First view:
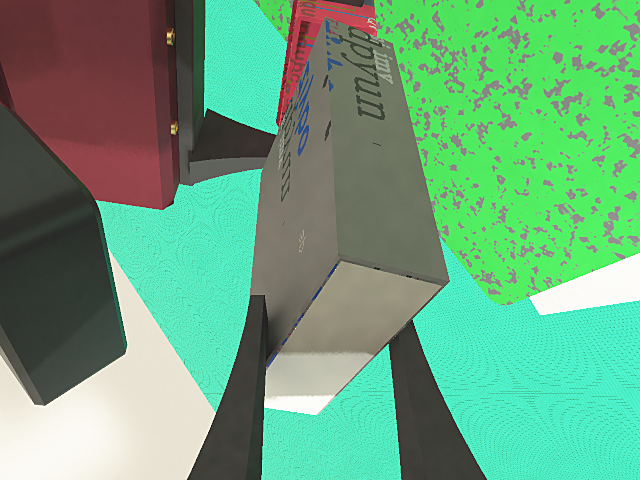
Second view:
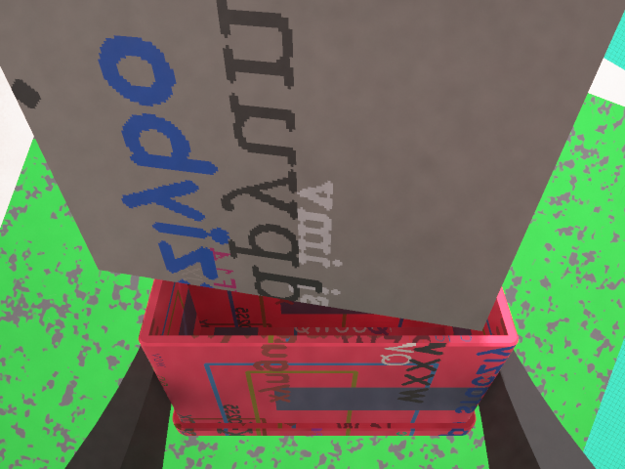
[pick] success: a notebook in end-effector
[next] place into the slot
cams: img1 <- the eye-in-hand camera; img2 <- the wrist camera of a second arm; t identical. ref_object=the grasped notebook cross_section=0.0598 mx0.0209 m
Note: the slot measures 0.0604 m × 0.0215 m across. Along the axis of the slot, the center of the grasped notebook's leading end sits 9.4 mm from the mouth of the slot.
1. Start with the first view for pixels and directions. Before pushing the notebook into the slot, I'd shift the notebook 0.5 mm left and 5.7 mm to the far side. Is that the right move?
No. Tilt the notebook's tail end 3° left, pivoting on its leading end. Turn it 11° counterclockwise, as seen from its tail end. Then make that move, and guide it straight in.
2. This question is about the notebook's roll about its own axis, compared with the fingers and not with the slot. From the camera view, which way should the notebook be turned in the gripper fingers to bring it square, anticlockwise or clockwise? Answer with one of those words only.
anticlockwise
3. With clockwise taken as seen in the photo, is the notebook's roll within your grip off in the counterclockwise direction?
No
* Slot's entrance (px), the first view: x=318, y=112
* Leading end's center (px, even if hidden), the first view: x=319, y=114
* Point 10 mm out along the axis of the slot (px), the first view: x=317, y=130
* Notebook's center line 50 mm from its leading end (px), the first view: x=322, y=227
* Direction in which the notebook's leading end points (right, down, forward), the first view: [-0.01, -0.75, 0.66]
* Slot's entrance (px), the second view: x=327, y=283
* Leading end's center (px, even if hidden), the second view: x=294, y=251
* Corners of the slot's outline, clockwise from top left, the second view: x=173, y=239, x=478, y=239, x=508, y=335, x=148, y=335
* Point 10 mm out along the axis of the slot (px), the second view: x=328, y=247
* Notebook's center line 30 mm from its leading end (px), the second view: x=288, y=85
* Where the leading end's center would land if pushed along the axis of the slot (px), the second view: x=295, y=284
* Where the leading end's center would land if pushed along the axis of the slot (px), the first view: x=320, y=98
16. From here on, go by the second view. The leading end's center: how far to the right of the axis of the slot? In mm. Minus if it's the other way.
-5.7
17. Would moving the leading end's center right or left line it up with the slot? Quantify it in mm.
Right, 5.7 mm
